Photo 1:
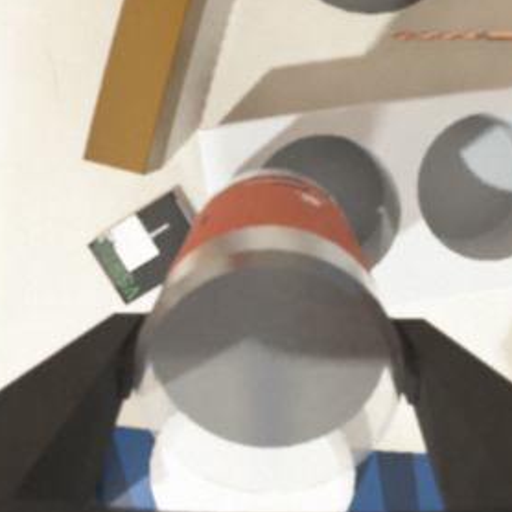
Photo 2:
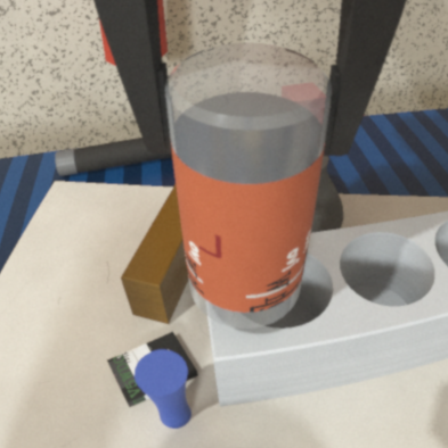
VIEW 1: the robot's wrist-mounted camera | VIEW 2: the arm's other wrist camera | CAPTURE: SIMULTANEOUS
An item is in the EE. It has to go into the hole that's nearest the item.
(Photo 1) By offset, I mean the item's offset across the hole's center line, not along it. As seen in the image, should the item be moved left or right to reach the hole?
Right
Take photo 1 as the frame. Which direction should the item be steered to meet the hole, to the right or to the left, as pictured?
It should be steered to the right.
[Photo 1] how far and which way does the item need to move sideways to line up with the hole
14.4 mm right
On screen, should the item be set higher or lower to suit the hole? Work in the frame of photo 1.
higher
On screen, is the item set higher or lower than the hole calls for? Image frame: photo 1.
lower
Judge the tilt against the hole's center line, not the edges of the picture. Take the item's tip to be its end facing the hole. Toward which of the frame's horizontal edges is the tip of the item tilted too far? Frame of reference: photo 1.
Toward the top edge
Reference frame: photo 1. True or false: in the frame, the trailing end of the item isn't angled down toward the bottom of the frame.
False
